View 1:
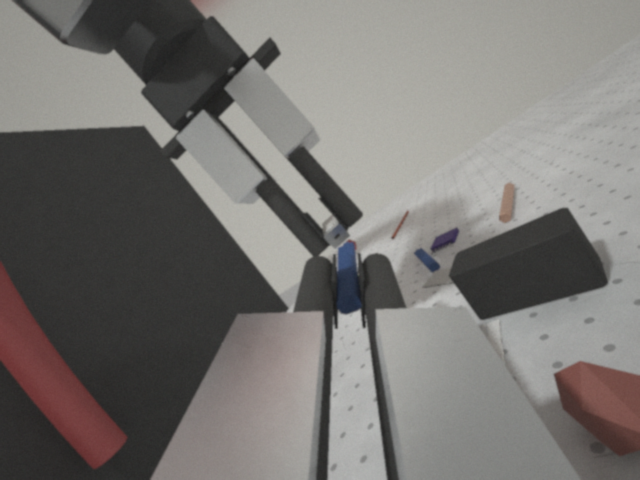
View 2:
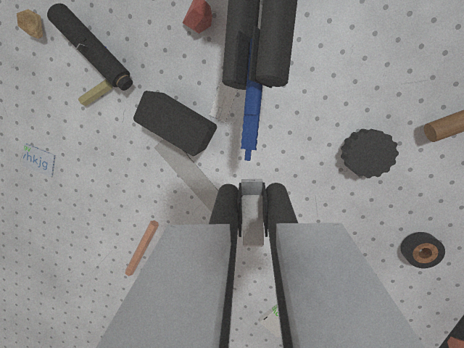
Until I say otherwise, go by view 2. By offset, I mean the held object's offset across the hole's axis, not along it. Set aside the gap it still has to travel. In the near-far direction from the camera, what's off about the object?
It's too far from the camera.
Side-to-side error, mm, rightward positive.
-2 mm
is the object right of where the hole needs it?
no
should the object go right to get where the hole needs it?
yes
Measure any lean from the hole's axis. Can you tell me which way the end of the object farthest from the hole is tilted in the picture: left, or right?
Right
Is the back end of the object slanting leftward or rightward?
It slants rightward.
